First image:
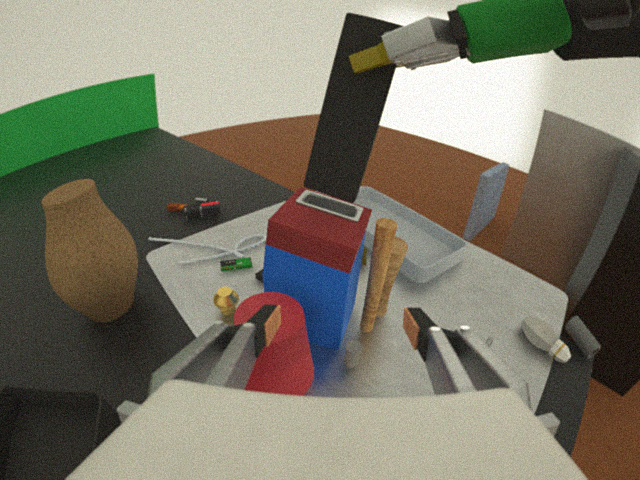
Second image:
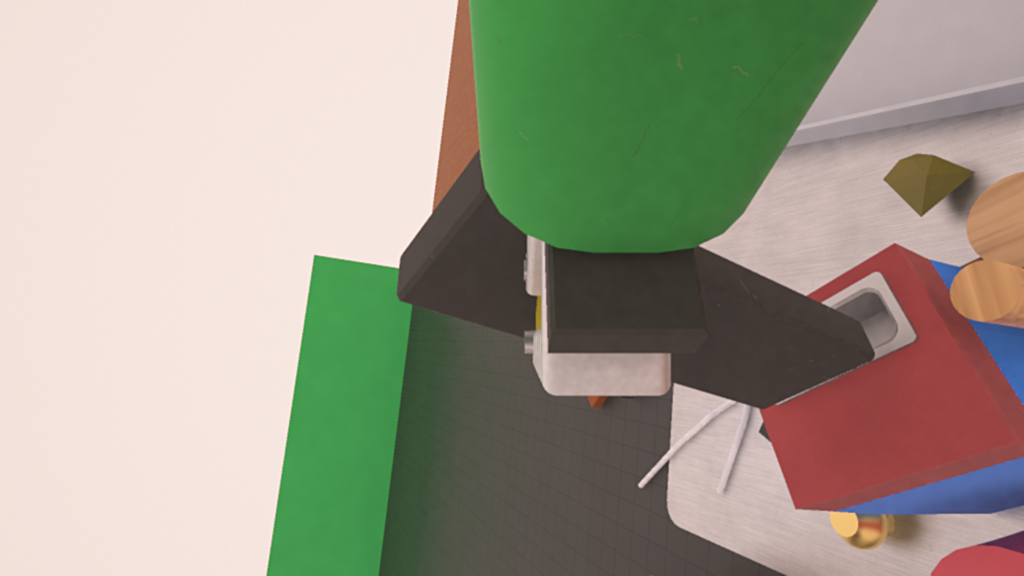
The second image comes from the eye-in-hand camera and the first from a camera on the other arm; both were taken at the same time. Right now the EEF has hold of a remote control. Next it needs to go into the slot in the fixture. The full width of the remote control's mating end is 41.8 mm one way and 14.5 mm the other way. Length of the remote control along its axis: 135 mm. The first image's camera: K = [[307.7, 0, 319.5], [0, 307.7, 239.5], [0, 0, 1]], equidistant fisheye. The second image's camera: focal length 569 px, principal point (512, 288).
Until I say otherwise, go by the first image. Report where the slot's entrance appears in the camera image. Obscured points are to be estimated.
(330, 204)

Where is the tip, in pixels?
(329, 192)

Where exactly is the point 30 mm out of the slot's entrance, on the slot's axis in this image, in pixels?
(337, 172)

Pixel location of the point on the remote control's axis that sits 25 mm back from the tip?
(338, 162)

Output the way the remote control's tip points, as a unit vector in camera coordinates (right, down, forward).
[-0.23, 0.83, 0.51]

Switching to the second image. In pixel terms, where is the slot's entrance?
(823, 341)

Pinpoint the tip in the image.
(808, 367)

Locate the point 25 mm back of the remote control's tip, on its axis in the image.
(758, 348)

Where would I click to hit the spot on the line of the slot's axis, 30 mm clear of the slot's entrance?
(768, 325)

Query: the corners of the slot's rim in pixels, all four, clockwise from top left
(761, 348), (872, 286), (898, 333), (778, 391)

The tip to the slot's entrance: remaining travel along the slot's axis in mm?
17 mm

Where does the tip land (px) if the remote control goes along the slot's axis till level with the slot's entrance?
(837, 374)

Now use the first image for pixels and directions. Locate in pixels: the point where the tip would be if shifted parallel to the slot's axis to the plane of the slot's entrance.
(325, 210)

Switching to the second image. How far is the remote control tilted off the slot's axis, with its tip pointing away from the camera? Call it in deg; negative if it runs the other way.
-1

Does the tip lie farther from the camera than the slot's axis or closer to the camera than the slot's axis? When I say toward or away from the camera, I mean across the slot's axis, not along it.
Closer

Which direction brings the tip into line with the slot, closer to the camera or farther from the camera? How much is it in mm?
8 mm farther

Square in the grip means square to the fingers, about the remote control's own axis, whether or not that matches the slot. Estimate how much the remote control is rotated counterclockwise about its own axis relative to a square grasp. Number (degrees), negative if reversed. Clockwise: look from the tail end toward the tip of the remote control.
9

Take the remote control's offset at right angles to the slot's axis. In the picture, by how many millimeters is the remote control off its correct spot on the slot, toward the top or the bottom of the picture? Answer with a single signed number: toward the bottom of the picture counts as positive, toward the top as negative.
+10 mm

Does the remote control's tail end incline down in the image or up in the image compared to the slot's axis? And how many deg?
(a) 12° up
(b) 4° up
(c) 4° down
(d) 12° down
b

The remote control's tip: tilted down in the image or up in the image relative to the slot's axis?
Down

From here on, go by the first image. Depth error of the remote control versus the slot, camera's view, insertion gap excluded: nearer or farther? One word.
nearer

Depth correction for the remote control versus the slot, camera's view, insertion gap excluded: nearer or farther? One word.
farther
